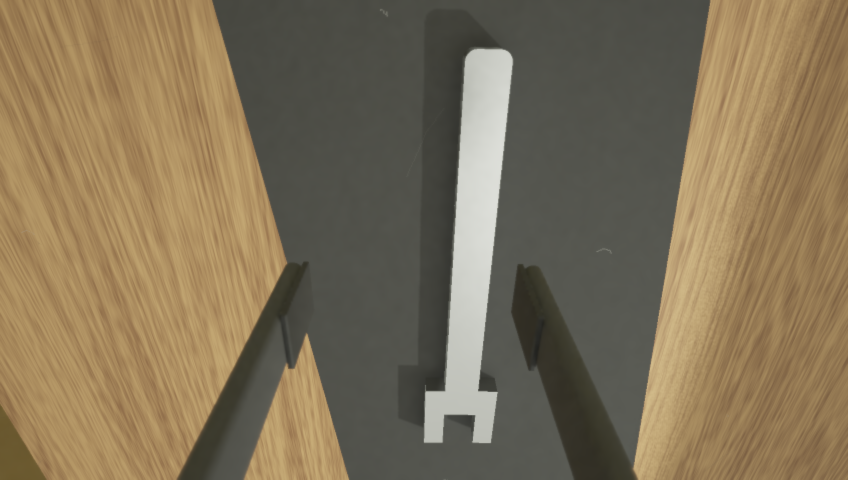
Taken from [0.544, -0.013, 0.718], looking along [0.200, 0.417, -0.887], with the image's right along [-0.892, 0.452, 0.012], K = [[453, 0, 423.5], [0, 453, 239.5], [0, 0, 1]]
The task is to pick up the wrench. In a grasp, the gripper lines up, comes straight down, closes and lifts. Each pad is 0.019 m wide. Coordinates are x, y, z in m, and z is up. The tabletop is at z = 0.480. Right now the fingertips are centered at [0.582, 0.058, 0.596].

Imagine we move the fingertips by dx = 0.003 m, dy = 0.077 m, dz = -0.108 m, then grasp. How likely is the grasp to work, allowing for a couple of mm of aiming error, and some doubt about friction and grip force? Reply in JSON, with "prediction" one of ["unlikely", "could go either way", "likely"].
{"prediction": "likely"}
